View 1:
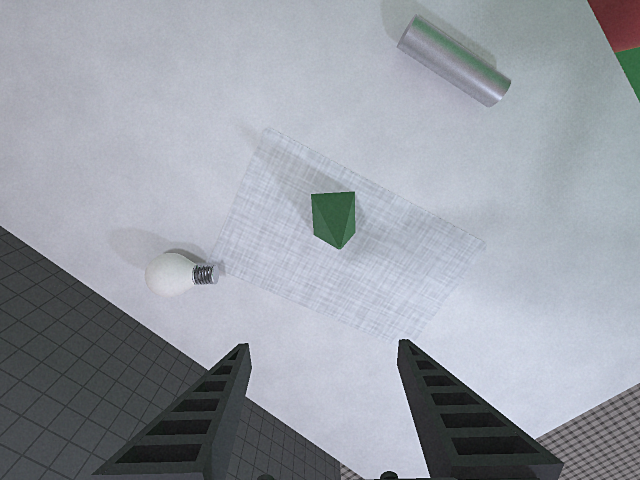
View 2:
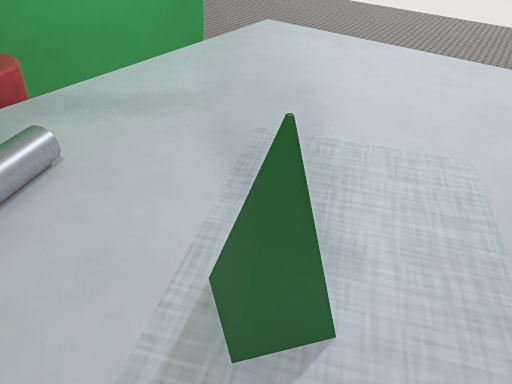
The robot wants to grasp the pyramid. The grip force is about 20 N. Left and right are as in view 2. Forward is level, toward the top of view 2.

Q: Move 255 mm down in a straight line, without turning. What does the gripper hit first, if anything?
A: The pyramid
